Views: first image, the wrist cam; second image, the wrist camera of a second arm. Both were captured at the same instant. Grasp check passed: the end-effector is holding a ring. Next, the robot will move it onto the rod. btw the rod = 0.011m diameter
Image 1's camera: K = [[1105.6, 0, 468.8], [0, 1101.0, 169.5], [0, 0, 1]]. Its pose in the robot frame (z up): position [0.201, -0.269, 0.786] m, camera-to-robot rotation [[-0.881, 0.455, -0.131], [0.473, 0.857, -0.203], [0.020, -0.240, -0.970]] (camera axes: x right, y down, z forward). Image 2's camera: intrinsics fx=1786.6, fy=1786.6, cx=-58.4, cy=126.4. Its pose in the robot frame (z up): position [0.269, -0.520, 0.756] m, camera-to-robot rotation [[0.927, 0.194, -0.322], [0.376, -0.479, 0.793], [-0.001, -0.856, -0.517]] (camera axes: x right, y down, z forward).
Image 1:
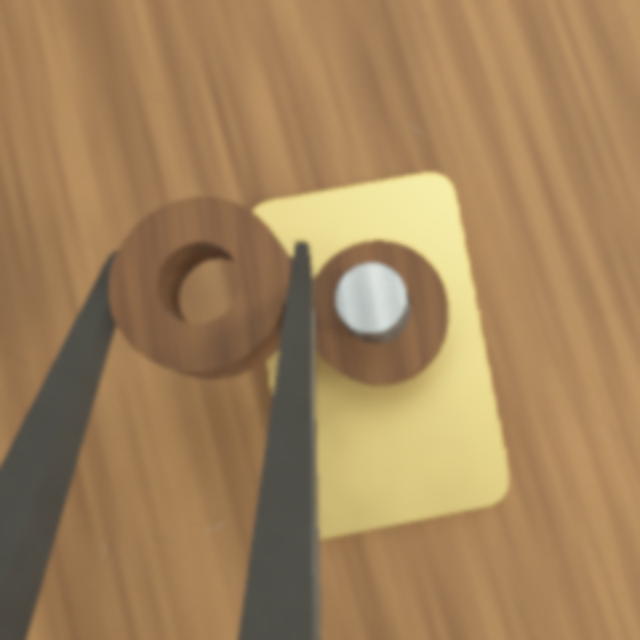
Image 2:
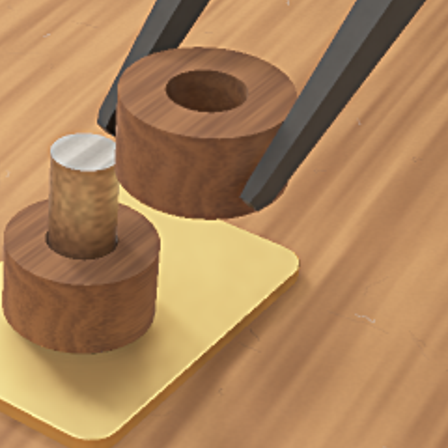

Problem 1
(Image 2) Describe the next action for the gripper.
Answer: Move the ring 17.3 mm to the left and 14.9 mm further from the camera. Then guide it straight on.
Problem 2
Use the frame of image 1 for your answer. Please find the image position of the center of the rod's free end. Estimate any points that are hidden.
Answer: [371, 297]
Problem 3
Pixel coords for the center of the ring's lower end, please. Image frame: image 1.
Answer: [218, 296]
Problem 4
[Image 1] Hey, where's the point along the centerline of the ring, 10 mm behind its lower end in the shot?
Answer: [204, 286]
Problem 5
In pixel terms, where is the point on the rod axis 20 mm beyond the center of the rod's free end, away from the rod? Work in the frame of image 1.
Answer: [361, 279]
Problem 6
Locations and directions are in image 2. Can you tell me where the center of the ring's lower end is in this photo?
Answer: [201, 171]
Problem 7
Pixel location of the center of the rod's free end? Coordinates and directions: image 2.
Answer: [85, 151]
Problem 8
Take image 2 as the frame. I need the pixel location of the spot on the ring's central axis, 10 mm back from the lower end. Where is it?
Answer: [205, 112]
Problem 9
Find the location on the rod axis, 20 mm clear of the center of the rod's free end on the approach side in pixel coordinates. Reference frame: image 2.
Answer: [91, 37]
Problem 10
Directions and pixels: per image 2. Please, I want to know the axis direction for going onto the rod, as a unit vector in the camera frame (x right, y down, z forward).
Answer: [0.00, 0.86, 0.52]
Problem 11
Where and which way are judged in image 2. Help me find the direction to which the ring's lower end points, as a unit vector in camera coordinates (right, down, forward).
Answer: [0.02, 0.85, 0.53]
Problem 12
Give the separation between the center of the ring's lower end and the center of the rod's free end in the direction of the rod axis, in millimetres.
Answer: 7.2 mm
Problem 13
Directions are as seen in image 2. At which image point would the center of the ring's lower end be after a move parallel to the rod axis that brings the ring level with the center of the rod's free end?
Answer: [197, 213]
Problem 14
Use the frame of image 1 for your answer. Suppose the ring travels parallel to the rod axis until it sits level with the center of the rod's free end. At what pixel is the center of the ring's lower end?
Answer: [227, 302]
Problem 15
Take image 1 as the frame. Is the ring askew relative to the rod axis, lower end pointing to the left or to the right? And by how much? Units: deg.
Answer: right, 0.2°
